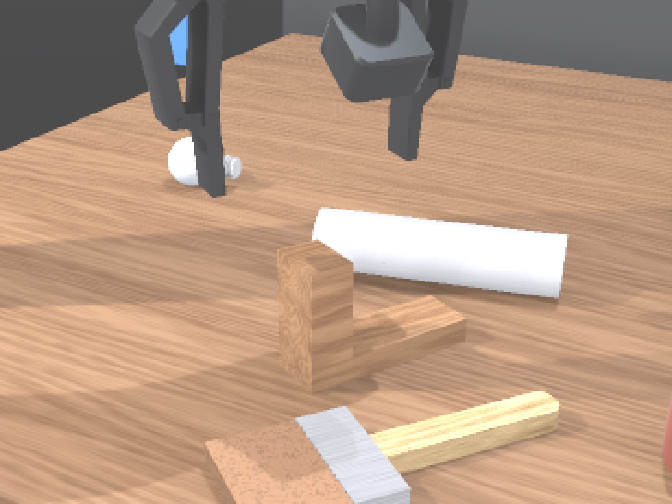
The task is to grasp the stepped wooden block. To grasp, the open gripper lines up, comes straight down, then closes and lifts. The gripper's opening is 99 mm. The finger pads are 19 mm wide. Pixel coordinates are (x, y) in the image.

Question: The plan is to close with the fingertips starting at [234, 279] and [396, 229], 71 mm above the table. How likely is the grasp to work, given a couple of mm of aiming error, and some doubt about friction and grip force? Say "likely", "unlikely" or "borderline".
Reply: unlikely
